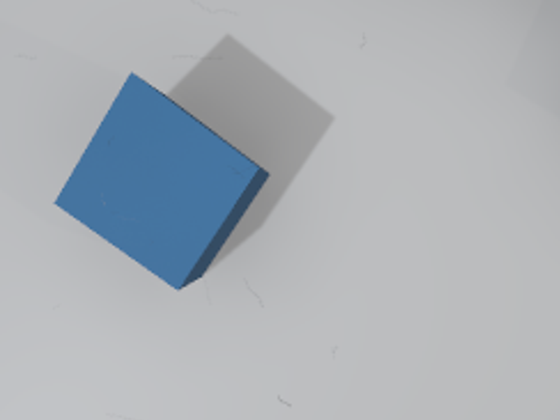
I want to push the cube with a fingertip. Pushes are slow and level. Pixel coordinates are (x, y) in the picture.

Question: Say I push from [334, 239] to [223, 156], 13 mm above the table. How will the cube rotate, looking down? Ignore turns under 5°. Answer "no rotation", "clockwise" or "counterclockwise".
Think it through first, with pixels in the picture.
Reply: In the picture, it goes mostly left.
The center of mass is at [171, 187]. Projected to the push's height, it's at [176, 188].
The push's line passes above the center of mass.
Pushing left, above the center of mass, turns it counterclockwise.
Answer: counterclockwise
